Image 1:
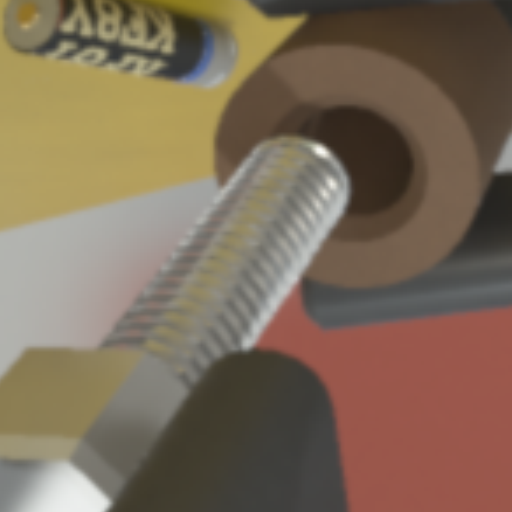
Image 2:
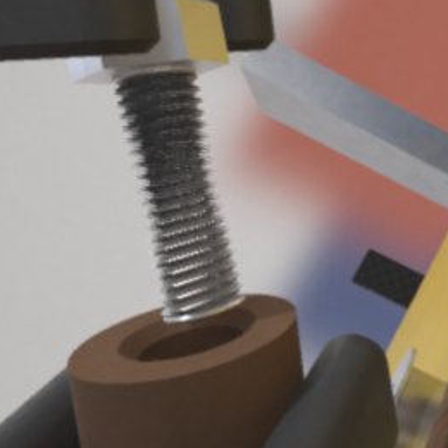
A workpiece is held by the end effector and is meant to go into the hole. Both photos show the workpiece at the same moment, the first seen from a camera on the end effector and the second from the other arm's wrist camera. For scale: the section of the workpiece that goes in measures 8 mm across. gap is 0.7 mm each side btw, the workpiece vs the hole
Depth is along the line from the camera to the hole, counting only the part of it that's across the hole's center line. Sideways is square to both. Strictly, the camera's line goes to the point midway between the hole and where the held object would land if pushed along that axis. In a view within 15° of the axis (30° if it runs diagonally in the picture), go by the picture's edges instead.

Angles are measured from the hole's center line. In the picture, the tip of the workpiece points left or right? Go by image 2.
right
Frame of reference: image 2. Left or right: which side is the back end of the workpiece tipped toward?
Left
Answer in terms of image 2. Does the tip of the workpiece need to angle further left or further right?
Further left
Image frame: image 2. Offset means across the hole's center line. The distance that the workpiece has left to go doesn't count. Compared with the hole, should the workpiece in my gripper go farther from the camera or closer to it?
It should go closer to the camera.
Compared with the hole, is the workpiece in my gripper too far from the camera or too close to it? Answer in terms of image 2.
It's too far from the camera.
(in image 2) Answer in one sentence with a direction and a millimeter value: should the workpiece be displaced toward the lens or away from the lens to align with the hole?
It should be displaced 2.8 mm toward the lens.
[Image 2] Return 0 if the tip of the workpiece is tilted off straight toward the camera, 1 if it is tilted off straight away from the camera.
0
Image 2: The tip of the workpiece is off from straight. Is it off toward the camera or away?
toward
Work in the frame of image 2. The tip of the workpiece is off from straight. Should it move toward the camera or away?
away
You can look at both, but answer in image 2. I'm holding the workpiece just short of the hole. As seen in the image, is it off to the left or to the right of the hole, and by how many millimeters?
To the right, 1.7 mm
